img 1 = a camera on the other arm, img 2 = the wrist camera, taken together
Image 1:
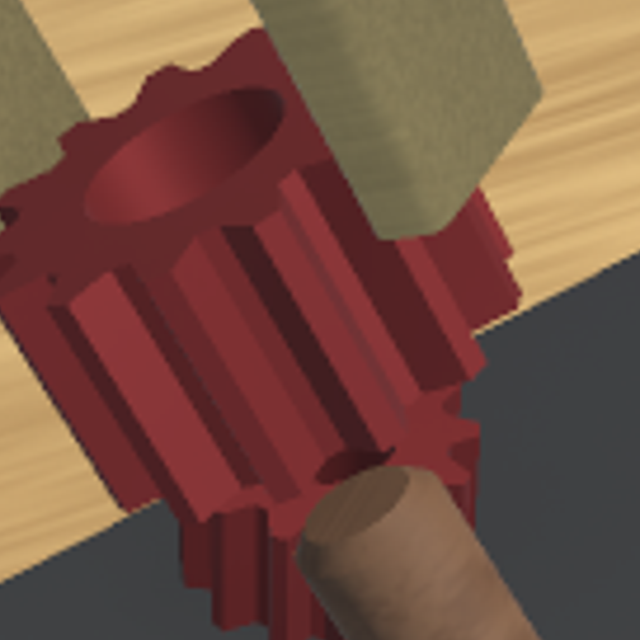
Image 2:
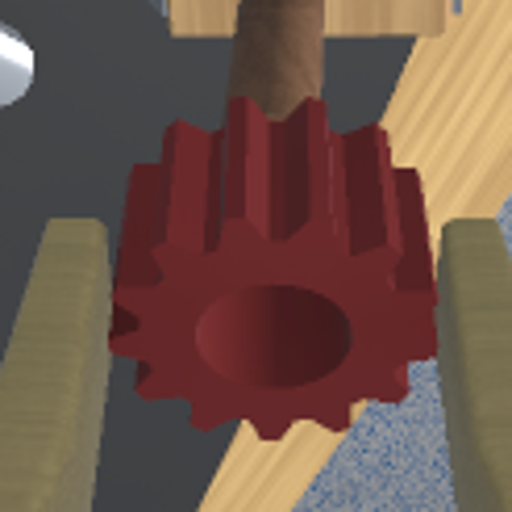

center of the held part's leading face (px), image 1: [308, 370]
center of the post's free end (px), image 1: [356, 504]
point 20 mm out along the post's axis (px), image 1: [205, 270]
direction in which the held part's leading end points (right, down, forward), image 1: [0.45, 0.74, 0.50]
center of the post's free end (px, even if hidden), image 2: [267, 165]
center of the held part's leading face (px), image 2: [274, 214]
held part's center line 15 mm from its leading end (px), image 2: [274, 319]
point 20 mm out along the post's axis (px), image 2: [255, 293]
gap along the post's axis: 10.1 mm
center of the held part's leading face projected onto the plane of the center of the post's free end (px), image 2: [279, 153]
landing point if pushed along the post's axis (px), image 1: [381, 486]
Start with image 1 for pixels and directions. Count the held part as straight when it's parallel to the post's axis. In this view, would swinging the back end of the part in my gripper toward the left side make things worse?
No
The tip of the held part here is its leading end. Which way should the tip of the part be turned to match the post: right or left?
Right
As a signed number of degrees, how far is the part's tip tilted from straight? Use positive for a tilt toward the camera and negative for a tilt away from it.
-2.2°
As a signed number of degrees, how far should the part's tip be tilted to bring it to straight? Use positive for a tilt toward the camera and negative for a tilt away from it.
+2.2°
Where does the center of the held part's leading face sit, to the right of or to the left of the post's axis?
right
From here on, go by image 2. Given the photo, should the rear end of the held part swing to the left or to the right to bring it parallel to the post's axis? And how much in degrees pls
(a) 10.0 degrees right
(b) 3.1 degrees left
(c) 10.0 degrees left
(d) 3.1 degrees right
b
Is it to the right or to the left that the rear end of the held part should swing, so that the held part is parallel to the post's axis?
left
